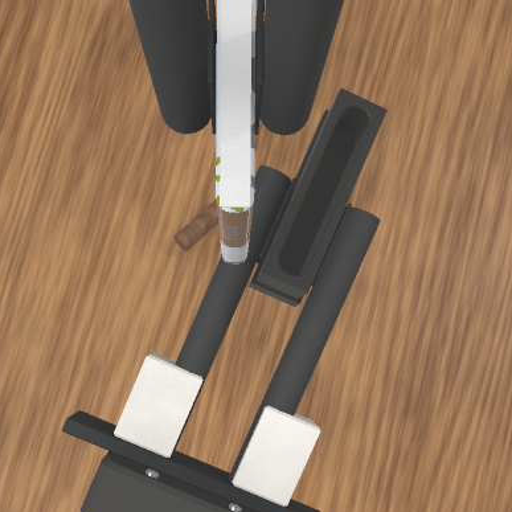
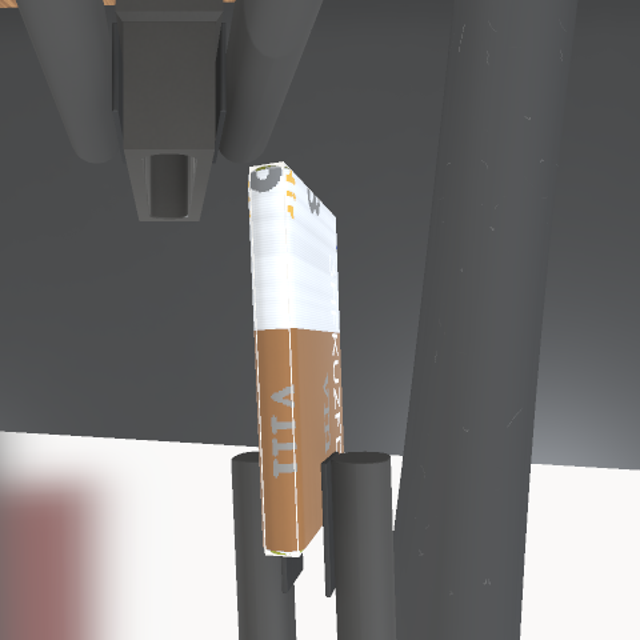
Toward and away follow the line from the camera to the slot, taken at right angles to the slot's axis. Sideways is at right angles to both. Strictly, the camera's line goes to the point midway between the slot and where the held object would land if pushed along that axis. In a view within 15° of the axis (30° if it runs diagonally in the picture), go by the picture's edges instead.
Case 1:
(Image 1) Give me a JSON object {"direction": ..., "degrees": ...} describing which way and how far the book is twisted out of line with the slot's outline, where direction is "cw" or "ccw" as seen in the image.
{"direction": "ccw", "degrees": 23.0}

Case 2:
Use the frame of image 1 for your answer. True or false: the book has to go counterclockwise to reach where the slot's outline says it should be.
False.

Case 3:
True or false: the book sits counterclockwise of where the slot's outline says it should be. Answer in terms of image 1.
True.

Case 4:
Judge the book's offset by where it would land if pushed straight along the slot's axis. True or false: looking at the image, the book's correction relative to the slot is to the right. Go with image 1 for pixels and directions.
True

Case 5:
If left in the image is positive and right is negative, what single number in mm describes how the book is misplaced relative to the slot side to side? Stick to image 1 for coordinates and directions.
+32 mm

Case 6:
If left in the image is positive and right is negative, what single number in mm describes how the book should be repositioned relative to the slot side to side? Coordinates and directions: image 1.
-32 mm

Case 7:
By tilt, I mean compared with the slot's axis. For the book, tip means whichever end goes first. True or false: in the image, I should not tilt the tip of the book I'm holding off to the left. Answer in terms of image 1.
False

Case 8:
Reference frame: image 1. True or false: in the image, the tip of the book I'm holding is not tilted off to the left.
True
